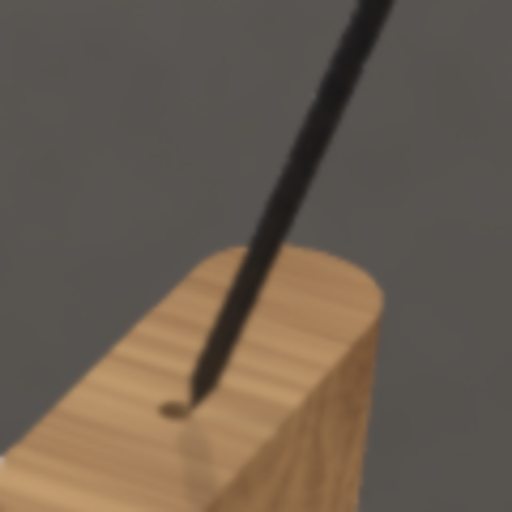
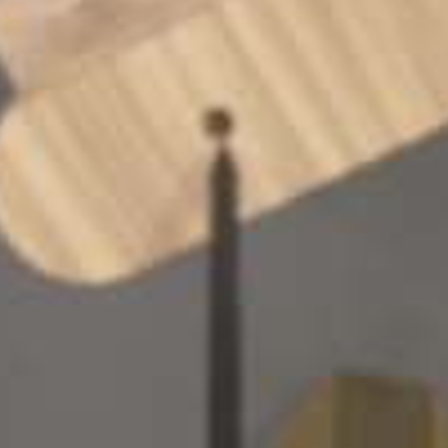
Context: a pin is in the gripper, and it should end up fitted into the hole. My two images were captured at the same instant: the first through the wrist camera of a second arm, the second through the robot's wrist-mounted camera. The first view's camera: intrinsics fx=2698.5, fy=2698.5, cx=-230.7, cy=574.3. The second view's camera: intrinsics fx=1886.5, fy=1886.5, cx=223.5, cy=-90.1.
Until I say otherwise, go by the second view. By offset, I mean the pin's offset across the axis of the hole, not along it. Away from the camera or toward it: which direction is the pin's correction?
Toward the camera.
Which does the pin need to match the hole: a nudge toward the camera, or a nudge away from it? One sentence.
It needs a nudge toward the camera.
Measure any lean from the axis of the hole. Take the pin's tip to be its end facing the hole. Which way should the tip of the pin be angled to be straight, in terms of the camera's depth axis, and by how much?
Away from the camera, 15°
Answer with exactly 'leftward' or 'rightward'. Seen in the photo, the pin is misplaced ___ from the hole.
rightward
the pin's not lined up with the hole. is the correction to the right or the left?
to the left
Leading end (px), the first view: (191, 409)
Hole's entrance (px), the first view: (175, 410)
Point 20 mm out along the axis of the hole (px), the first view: (191, 194)
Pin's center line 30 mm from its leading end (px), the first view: (317, 131)
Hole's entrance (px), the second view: (218, 123)
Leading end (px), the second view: (223, 142)
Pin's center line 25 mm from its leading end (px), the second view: (223, 375)
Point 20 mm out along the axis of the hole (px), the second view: (188, 228)
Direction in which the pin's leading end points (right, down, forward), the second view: [0.00, -0.52, 0.85]
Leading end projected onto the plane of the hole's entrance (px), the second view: (224, 139)
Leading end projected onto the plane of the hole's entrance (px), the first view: (190, 416)
